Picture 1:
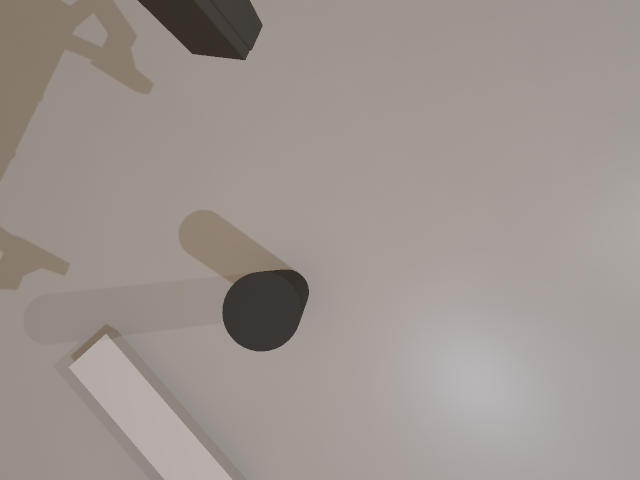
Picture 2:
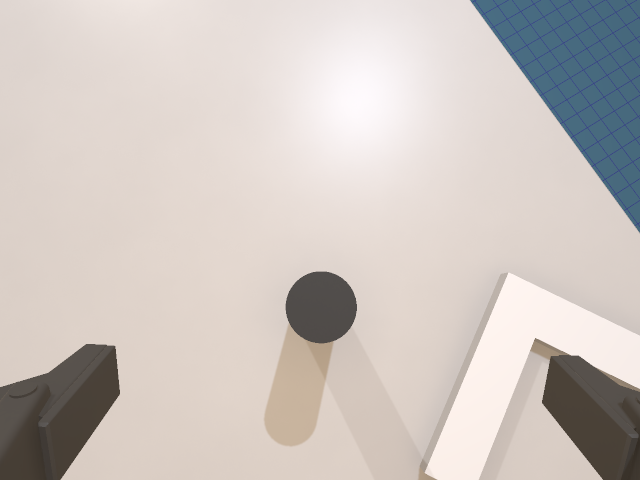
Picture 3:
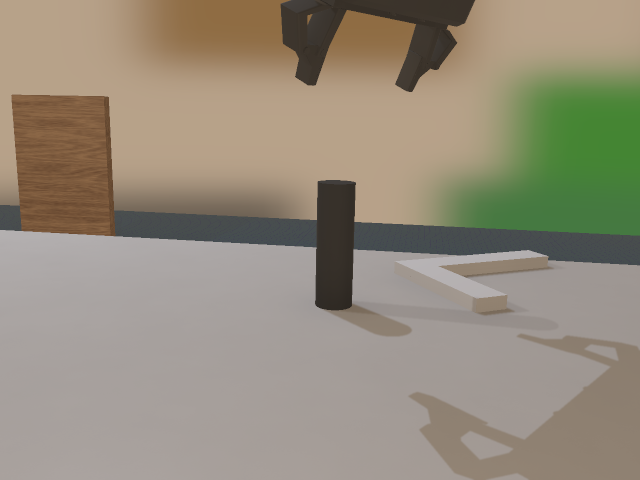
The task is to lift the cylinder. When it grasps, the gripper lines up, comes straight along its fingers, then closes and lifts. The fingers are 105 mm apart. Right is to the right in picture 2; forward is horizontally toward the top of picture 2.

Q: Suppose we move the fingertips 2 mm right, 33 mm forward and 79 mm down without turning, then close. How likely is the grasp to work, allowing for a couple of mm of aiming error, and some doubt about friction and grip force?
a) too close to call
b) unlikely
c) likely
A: a

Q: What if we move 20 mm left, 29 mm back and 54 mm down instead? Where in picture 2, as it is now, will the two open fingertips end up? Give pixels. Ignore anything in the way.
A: (118, 436) and (416, 442)

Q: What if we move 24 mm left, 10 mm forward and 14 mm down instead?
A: (56, 327) and (433, 336)

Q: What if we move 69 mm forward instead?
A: (137, 103) and (524, 117)

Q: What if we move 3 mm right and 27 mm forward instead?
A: (139, 260) and (548, 271)

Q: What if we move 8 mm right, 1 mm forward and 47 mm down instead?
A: (197, 348) and (496, 355)

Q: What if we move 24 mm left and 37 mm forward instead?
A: (34, 218) and (442, 230)
